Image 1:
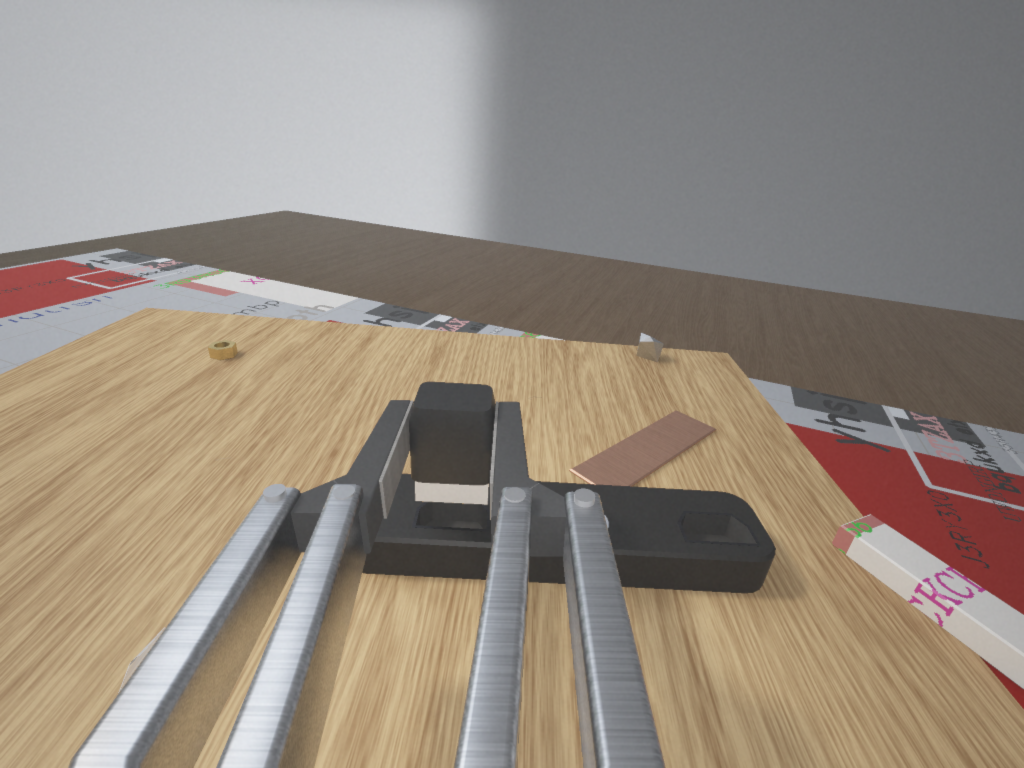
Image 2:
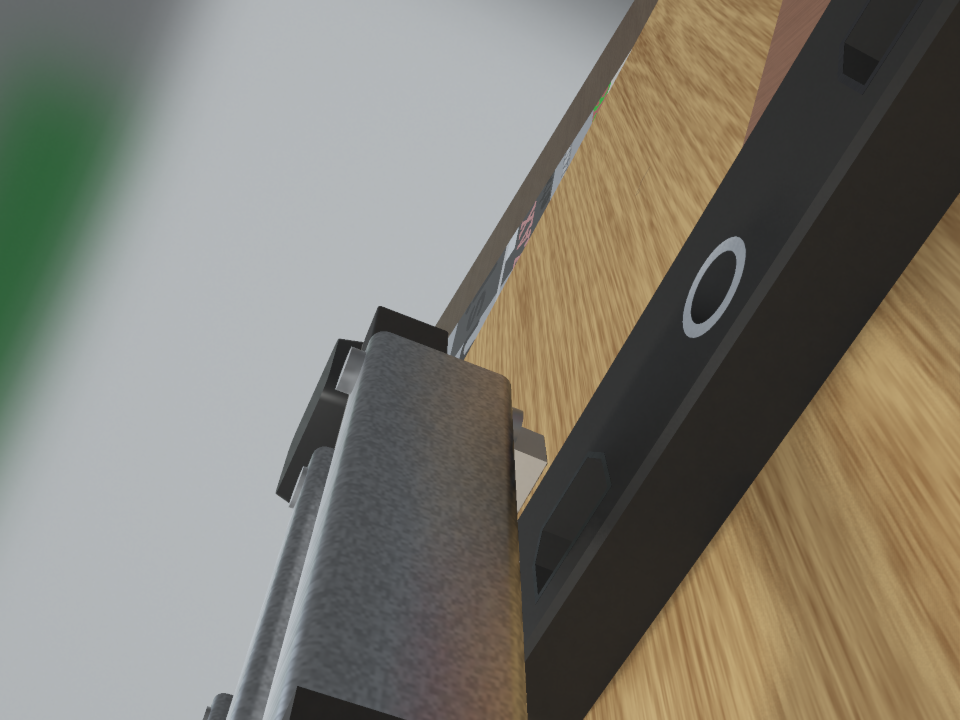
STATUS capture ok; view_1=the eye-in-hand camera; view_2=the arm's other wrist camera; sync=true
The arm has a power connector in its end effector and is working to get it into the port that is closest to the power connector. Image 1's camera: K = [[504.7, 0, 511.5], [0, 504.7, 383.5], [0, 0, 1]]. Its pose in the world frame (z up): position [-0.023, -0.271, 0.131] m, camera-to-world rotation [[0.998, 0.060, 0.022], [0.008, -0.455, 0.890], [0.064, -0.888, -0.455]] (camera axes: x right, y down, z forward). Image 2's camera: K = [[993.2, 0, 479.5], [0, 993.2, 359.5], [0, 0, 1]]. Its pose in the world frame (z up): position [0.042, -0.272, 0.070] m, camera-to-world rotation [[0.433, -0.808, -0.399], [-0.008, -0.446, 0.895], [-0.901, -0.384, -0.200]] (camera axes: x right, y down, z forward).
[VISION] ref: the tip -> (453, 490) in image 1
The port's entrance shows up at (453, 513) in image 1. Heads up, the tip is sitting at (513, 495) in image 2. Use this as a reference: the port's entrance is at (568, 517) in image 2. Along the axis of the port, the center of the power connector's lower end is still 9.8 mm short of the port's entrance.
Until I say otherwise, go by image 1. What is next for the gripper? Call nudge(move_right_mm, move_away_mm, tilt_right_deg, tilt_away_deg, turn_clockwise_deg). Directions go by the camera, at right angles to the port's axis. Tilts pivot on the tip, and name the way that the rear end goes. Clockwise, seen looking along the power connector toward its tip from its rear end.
nudge(0.0, 0.0, 0, 0, 0)
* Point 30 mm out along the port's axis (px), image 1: (454, 437)
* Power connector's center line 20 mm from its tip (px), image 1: (454, 438)
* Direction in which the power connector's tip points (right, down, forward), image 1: [-0.06, 0.89, 0.45]
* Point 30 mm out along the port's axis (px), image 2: (396, 449)
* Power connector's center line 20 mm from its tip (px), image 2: (397, 450)
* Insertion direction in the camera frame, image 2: [0.90, 0.38, 0.20]
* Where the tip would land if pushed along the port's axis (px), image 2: (568, 517)
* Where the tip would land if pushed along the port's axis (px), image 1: (453, 513)
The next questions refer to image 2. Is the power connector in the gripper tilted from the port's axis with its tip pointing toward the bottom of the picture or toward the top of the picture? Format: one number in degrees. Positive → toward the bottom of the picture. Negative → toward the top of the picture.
0
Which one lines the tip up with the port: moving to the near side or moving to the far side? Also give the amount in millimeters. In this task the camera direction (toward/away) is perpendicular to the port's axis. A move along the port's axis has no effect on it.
0 mm
